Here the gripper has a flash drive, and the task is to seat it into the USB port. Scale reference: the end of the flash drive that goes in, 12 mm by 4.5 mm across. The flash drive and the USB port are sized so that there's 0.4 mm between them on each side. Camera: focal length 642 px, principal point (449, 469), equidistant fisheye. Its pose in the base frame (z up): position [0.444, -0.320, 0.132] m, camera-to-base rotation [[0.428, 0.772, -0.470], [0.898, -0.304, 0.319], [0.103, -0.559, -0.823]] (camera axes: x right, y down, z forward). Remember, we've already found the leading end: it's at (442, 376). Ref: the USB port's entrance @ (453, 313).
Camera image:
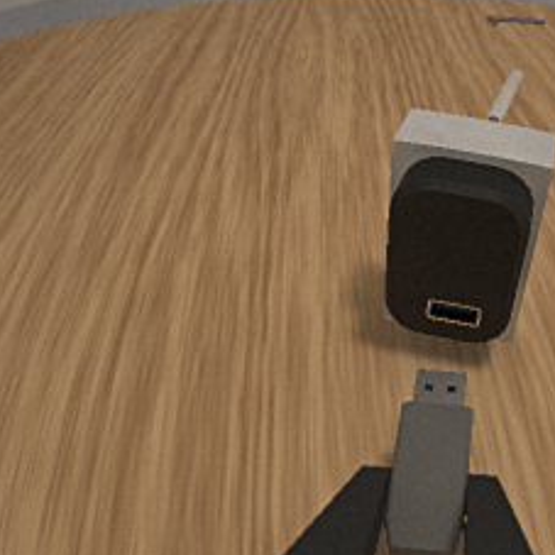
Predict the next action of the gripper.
Swing the flash drive's back end 5° to the left, pivoting on its leading end. Twist it 4° clockwise, as seen from its back end. Move the flash drive 1.3 mm to the left and 1.8 mm toward the viewer. Then slide it straight in.
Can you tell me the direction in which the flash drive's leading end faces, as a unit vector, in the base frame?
[-0.86, 0.50, 0.02]
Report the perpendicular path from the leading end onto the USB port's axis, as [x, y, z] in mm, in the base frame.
[-0.7, -0.9, 1.9]
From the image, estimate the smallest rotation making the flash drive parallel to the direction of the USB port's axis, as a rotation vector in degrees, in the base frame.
[-1, -1, -5]
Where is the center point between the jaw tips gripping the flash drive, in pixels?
(429, 481)
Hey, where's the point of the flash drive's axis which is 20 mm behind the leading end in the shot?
(434, 443)
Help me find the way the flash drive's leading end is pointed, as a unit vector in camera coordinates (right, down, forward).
[0.08, -0.83, 0.55]
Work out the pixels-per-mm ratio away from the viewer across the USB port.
2.8
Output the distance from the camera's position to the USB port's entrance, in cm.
17.0 cm
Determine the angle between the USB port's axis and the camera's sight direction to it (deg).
42
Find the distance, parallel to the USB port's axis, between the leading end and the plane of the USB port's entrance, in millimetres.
21.4 mm
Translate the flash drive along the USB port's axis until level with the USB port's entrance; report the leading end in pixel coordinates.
(457, 319)
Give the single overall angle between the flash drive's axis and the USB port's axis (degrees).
6
